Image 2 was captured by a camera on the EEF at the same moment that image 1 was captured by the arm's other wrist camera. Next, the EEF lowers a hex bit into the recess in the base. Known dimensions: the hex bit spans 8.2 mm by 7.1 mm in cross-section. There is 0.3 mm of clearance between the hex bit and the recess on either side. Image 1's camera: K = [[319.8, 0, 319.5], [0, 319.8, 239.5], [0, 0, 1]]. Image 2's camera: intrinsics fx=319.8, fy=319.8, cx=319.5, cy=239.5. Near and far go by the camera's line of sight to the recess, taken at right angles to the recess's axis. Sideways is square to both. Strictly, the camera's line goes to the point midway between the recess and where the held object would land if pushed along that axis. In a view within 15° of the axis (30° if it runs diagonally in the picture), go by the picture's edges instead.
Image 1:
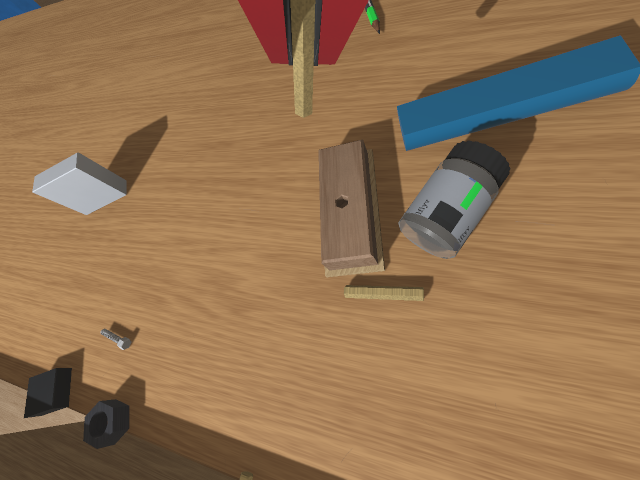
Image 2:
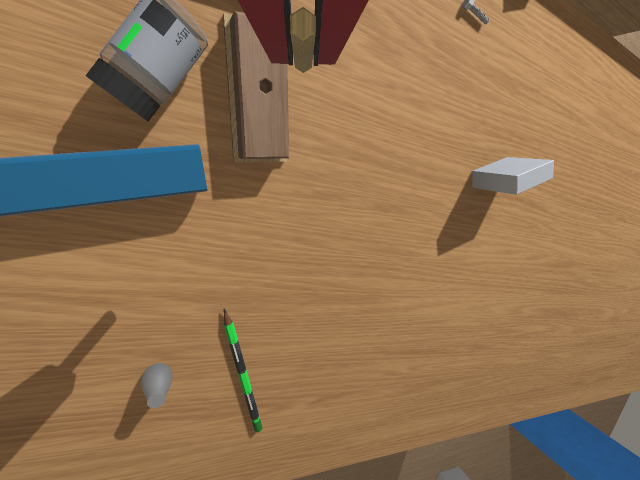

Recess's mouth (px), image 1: (341, 201)
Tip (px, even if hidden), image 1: (303, 110)
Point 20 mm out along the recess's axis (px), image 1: (332, 186)
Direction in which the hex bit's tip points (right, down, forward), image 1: [-0.04, 0.37, 0.93]
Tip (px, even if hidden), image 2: (303, 62)
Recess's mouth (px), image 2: (265, 86)
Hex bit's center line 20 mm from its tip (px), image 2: (303, 50)
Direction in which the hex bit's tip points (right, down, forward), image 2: [-0.05, -0.30, 0.95]
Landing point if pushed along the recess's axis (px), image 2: (257, 87)
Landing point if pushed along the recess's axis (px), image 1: (350, 198)
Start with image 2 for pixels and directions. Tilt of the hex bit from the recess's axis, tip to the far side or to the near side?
Far side
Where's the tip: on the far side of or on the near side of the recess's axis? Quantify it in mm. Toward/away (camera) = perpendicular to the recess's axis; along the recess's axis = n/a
5.5 mm to the near side
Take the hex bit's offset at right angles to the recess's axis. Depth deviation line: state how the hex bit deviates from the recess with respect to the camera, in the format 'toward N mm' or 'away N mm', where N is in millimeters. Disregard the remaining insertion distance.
toward 5.5 mm
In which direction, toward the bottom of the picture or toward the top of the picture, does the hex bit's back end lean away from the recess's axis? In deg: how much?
10.0° up
